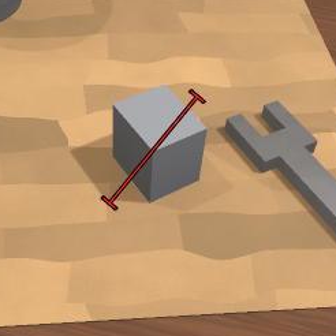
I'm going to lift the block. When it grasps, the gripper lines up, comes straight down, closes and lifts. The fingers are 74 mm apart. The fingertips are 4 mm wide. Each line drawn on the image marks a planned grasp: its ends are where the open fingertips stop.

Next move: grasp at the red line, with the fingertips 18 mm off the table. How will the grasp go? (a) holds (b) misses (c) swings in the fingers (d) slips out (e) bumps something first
a
